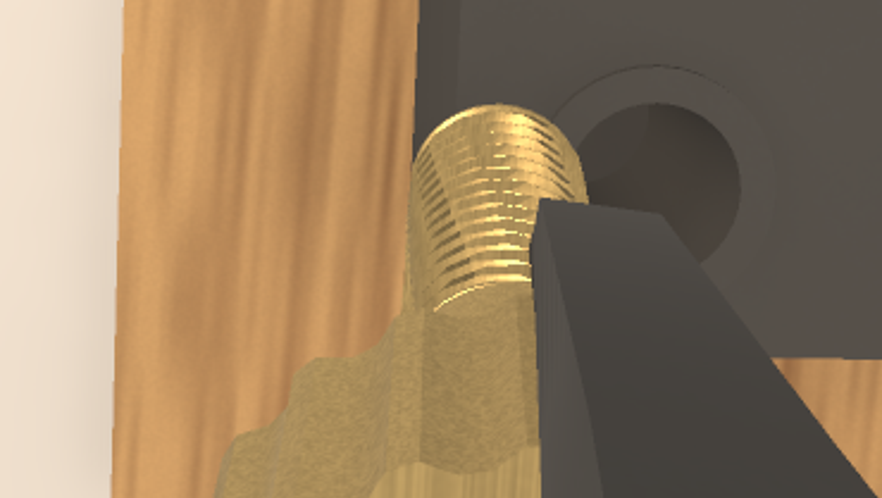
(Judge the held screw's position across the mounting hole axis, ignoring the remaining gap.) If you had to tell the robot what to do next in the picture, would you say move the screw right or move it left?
I'd say move it right.
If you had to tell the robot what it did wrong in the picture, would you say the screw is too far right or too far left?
I'd say it's too far left.
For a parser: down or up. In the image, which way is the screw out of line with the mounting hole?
up
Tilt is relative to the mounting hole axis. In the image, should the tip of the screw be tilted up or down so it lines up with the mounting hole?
down
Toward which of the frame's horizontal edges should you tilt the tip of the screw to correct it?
Toward the bottom edge
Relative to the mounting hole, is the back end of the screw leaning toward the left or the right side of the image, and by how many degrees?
Toward the left side, 5 degrees
